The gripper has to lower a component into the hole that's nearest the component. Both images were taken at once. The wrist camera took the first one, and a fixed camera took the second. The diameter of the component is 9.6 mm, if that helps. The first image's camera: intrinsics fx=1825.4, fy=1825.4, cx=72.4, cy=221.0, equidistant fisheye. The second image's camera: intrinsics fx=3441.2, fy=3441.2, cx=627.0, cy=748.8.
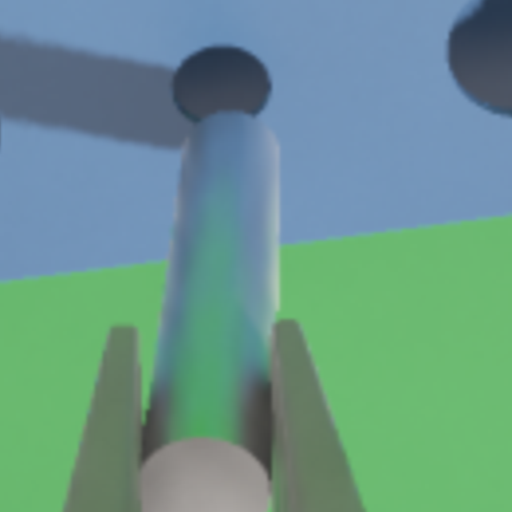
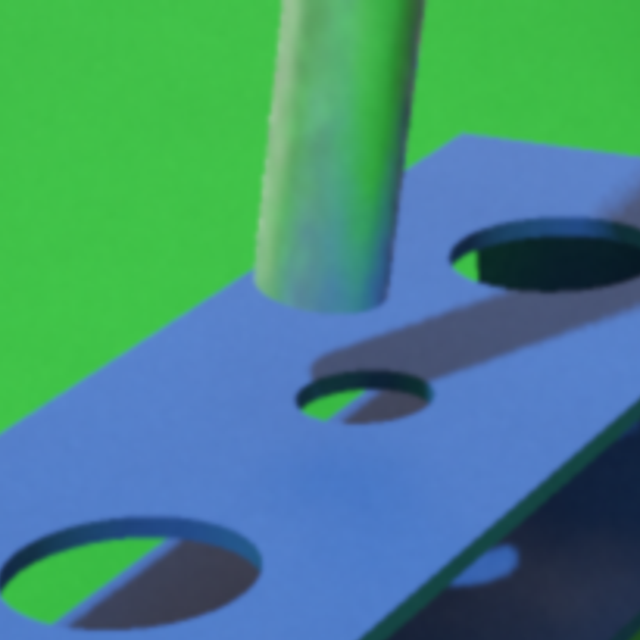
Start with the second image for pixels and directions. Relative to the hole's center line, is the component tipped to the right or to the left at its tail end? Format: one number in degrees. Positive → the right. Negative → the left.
10
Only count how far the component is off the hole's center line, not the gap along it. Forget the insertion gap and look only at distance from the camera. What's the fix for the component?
Move it toward the camera.
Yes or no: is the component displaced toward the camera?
No
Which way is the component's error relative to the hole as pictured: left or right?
Left
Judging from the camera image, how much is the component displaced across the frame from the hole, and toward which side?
3 mm toward the left
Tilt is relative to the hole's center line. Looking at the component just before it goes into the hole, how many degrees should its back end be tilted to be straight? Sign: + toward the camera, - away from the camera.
-3°
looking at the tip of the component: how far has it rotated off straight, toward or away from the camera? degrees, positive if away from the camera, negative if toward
+3°
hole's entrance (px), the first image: [221, 87]
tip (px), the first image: [231, 156]
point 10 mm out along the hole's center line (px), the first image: [224, 143]
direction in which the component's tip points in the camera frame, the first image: [0.11, -0.46, 0.88]
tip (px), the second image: [321, 286]
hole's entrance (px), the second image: [364, 396]
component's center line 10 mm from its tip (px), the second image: [336, 153]
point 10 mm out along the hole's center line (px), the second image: [357, 265]
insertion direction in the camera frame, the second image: [0.02, 0.88, 0.48]
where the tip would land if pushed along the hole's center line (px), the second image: [328, 392]
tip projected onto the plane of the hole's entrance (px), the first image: [228, 111]
